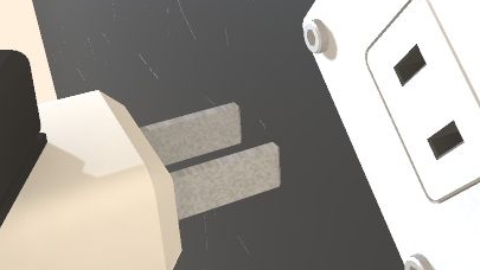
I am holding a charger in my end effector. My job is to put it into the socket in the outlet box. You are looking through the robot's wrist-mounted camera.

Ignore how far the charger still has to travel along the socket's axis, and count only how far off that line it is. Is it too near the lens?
No
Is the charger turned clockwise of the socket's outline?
No.
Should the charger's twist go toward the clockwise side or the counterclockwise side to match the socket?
clockwise
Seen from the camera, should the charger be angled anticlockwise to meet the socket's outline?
No
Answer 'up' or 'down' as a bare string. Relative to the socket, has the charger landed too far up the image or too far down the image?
up
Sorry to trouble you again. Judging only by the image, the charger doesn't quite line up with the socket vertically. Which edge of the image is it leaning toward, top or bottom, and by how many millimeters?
Top, 1.6 mm
